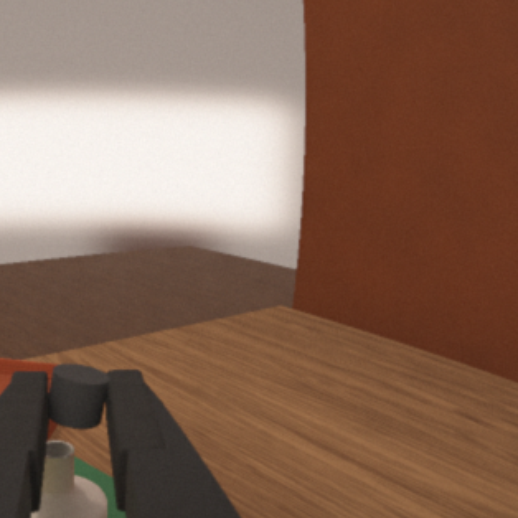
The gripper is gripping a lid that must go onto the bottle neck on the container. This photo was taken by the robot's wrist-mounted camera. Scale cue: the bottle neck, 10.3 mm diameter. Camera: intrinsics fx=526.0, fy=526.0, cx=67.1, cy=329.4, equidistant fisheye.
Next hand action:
Swing the lid's top 9° left and 4° to the near side, pivoting on its leading end. Move the lid 4.8 mm left and 3.4 mm to the far side. Then guide it straight on.
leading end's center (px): x=73, y=417
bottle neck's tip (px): x=56, y=449
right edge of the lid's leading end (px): x=101, y=421
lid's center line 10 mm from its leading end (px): x=79, y=383
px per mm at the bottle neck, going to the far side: 1.8
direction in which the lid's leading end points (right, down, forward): [-0.17, 0.96, 0.24]
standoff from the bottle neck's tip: 12.0 mm
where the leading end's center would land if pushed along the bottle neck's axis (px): x=73, y=455
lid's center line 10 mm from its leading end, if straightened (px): x=73, y=383
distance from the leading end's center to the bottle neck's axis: 5.9 mm
